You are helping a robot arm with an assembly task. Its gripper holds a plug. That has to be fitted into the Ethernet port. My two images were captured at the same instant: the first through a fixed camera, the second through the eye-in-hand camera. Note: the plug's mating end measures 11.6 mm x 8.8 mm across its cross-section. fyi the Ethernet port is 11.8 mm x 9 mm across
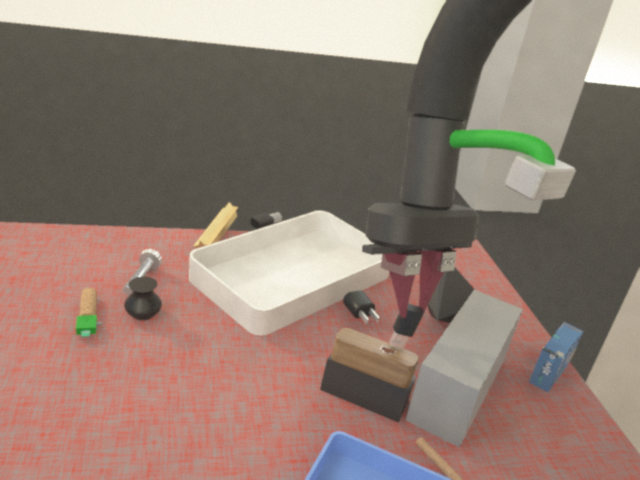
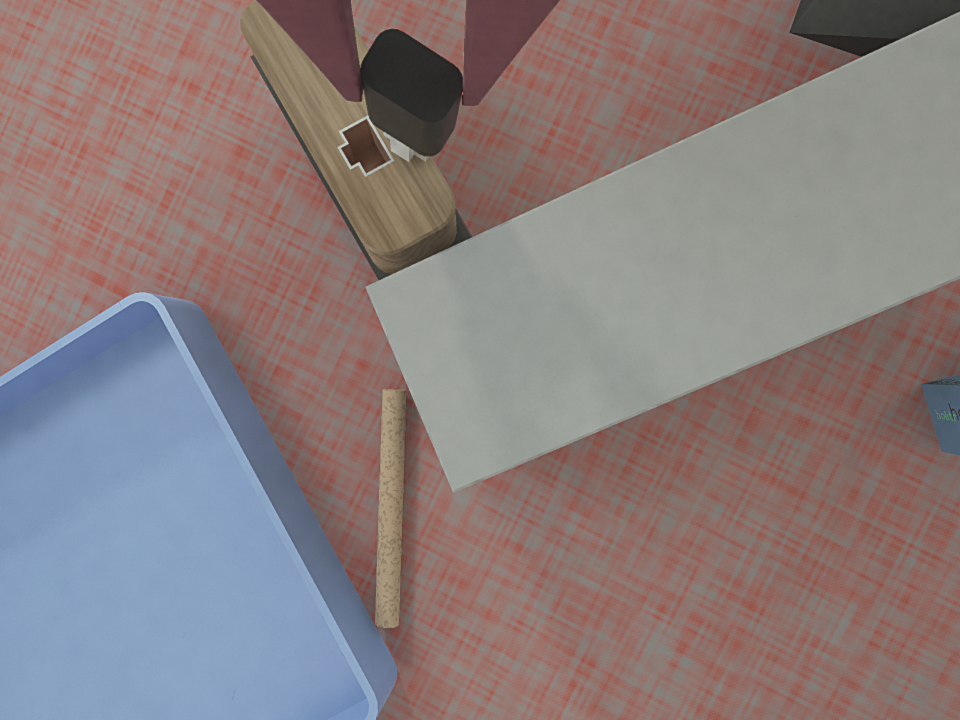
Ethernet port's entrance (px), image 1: [388, 350]
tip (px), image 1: [395, 345]
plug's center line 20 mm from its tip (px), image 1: [404, 327]
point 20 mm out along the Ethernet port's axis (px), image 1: [393, 330]
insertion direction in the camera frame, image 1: [-0.20, 0.91, 0.36]
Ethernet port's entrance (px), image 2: [366, 146]
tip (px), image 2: [412, 137]
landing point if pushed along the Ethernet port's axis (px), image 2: [412, 139]
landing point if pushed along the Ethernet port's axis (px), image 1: [395, 346]

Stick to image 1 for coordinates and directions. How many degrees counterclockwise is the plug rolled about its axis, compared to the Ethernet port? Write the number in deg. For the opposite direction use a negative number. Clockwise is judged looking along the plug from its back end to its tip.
29

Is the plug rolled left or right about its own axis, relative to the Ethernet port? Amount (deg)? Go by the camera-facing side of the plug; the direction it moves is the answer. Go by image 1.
29° right

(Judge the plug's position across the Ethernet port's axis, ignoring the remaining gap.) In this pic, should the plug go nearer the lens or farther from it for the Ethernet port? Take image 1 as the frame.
Nearer

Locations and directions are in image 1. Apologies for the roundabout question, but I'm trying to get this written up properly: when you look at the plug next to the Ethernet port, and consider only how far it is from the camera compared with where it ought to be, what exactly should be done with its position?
Move it closer to the camera

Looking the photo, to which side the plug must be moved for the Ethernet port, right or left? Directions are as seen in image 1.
Left

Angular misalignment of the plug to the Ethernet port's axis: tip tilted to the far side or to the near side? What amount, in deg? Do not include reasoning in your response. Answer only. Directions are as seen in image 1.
1° to the far side

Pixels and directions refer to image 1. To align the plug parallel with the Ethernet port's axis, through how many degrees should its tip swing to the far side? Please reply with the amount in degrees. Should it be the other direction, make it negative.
-1
